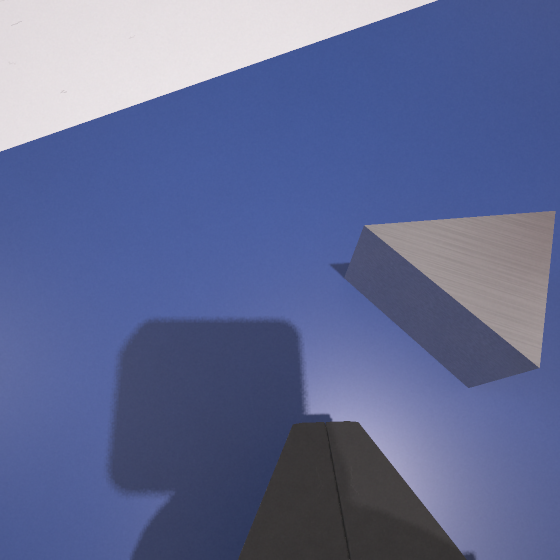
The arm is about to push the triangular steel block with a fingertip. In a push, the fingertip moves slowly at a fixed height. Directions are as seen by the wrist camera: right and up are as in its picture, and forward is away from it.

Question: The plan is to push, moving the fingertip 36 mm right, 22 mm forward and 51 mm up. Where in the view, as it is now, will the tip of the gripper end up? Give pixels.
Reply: (439, 222)

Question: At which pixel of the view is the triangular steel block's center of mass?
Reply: (454, 288)

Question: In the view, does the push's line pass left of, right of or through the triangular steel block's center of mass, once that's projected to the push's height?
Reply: Left of it

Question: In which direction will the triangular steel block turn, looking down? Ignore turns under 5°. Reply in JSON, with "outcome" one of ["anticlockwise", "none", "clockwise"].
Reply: {"outcome": "clockwise"}

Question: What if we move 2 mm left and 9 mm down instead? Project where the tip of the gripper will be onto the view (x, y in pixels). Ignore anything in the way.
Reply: (318, 469)

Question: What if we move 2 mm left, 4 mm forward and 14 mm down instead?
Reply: (316, 480)

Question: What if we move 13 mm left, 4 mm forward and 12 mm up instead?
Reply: (268, 373)
